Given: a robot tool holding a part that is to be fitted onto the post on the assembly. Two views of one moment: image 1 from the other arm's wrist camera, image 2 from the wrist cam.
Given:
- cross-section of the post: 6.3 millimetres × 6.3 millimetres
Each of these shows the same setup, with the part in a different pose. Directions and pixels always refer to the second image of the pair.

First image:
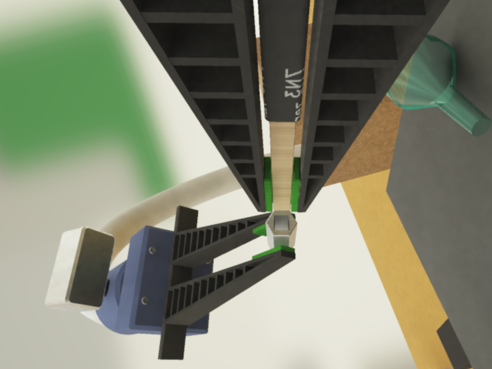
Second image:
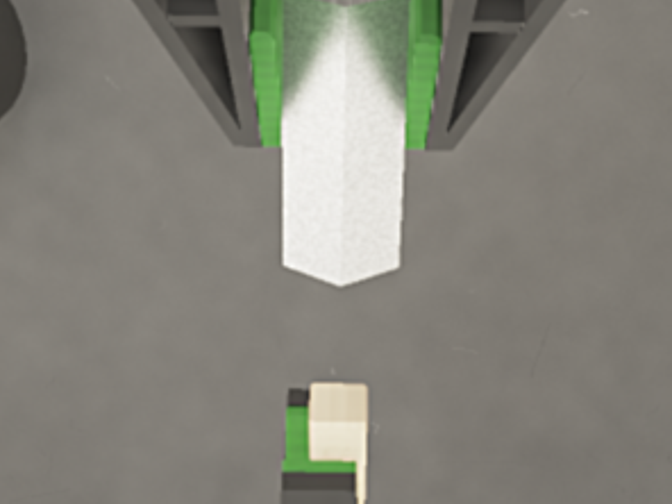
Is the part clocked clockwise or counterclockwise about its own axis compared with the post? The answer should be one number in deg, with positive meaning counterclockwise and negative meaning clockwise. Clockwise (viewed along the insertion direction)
0
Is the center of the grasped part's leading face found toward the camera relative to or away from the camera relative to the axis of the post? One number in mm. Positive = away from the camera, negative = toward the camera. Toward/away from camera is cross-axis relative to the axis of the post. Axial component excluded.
0.0
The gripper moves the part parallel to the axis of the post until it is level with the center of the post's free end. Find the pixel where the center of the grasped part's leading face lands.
(338, 402)

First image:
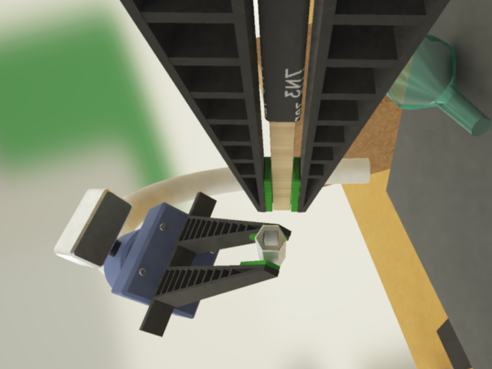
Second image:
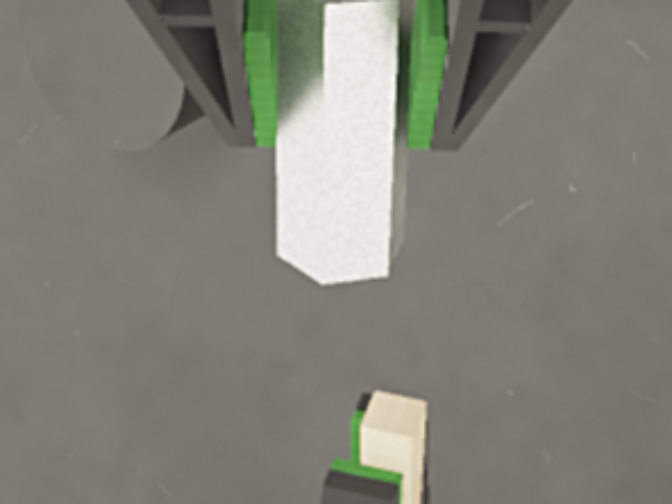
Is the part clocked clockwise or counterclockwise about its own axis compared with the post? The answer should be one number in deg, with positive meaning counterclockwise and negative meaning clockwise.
0
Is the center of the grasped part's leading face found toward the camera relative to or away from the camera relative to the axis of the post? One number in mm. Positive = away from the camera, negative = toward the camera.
-3.1
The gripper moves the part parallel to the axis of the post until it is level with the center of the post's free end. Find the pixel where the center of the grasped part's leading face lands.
(338, 430)

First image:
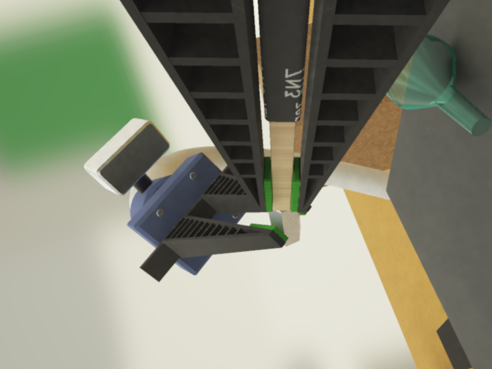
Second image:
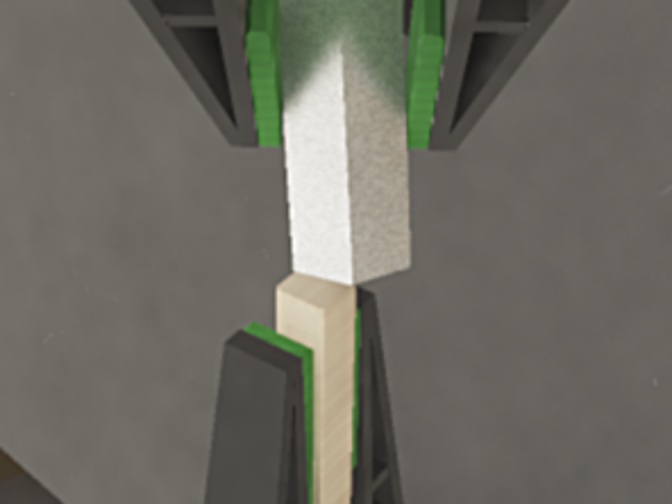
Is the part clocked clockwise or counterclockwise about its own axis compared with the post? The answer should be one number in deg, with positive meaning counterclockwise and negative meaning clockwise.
34
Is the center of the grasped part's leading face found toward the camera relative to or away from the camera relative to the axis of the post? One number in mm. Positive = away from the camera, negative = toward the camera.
-2.3
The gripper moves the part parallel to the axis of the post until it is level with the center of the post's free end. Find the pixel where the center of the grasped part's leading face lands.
(351, 298)
